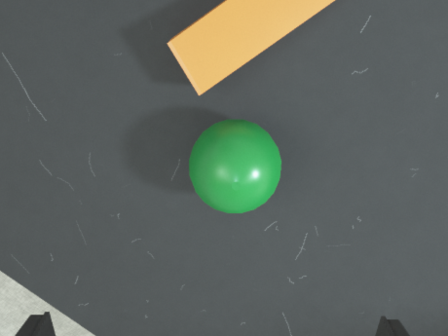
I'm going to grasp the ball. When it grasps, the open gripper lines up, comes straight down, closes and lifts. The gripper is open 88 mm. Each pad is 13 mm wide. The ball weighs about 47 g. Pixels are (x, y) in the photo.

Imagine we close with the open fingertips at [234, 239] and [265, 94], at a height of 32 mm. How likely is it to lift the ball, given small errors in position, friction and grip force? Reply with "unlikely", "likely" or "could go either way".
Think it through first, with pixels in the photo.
Way in: clear.
The fingers overlap it by 21 mm from their tips.
Width at the pads: 50 mm
Once gripped, the pads press on it about 15° from head-on.
Weight: about 47 g
Center of mass: [234, 167], 8 mm horizontally from the middle of where it's gripped
The pads can hold that.
Answer: likely
